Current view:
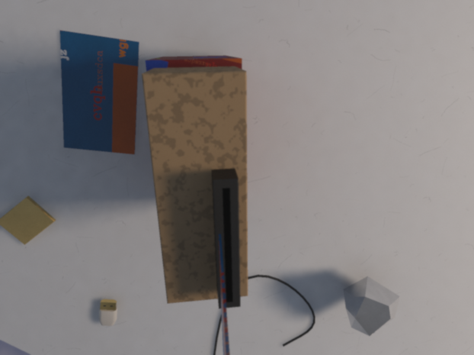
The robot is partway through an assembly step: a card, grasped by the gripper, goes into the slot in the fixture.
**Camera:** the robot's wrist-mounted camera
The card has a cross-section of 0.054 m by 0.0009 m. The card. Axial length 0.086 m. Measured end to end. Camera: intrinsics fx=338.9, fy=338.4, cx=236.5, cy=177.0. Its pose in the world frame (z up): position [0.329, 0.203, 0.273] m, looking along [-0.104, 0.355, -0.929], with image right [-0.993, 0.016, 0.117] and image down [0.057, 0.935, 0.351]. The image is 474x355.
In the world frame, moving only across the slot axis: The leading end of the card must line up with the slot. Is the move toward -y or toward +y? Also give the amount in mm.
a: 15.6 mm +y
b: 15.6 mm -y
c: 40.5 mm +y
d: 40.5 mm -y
b
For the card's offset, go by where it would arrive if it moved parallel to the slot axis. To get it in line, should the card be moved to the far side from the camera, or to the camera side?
To the camera side, 15.2 mm.
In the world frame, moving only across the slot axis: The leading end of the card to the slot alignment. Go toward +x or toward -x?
-x
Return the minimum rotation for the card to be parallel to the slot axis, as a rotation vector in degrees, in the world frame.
[-1, -2, 0]
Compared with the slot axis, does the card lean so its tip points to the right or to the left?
right
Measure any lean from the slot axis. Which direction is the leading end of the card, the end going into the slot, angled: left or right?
right
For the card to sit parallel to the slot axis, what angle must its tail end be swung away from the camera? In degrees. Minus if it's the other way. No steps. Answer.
1
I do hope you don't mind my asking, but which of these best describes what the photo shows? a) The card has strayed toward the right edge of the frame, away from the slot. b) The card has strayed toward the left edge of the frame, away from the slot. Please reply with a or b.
b
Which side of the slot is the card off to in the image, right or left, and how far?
Left, 5.0 mm
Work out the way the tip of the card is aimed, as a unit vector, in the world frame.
[-0.04, 0.02, -1.00]
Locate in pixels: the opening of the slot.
(227, 249)
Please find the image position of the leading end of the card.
(221, 290)
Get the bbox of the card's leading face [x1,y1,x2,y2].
[218, 236, 224, 338]
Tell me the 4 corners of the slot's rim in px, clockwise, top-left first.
(222, 188), (230, 187), (232, 301), (226, 302)
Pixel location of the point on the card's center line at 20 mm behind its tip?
(223, 326)
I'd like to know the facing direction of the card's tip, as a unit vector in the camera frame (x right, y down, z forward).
[-0.08, -0.34, 0.94]
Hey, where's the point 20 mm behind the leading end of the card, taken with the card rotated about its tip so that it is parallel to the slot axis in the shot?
(225, 326)
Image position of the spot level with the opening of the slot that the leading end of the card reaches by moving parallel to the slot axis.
(220, 280)
